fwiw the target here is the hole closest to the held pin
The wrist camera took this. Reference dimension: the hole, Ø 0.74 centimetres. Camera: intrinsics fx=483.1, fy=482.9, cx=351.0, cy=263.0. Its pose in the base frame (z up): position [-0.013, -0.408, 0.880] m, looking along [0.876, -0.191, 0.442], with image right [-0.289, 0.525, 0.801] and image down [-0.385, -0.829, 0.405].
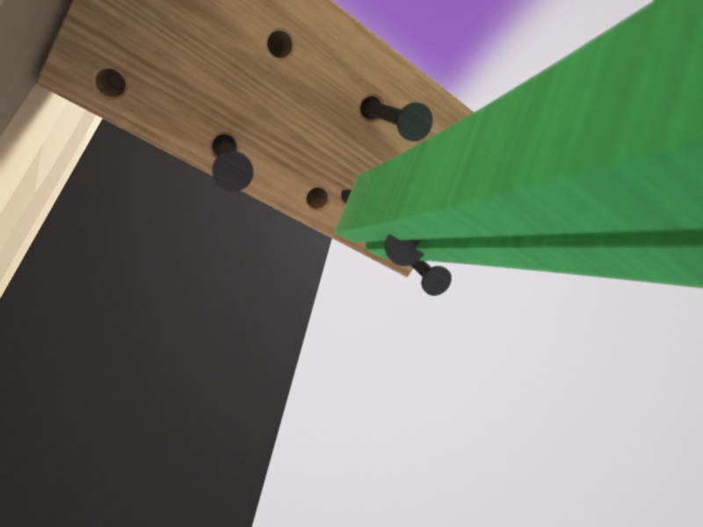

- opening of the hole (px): (317, 198)
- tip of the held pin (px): (342, 191)
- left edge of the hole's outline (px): (306, 199)
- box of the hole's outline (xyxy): [306, 188, 328, 209]
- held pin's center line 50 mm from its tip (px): (403, 242)
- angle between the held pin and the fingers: 23.1 degrees
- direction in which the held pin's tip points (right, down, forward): [-0.29, -0.36, 0.89]
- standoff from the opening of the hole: 9.9 mm
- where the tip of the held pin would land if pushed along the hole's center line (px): (334, 183)
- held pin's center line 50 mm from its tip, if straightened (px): (403, 248)

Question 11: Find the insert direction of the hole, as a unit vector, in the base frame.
[1.00, 0.00, 0.00]

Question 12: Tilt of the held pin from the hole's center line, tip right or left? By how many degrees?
right, 0.1 degrees

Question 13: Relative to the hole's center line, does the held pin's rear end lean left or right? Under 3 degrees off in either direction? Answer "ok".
ok

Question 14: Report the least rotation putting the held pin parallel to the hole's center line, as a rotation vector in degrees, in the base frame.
[0, 1, 1]

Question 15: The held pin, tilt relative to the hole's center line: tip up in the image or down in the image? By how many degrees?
down, 1.8 degrees

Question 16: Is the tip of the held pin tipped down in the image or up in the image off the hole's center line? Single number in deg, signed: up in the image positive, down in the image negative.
-1.8

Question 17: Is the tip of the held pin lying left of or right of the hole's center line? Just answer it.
right

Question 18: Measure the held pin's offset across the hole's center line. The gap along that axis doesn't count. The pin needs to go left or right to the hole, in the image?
Left

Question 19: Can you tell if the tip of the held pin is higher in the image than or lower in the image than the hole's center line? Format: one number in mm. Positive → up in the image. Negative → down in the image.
4.7

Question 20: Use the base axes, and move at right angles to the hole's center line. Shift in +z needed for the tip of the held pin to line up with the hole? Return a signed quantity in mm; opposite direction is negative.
-2.1
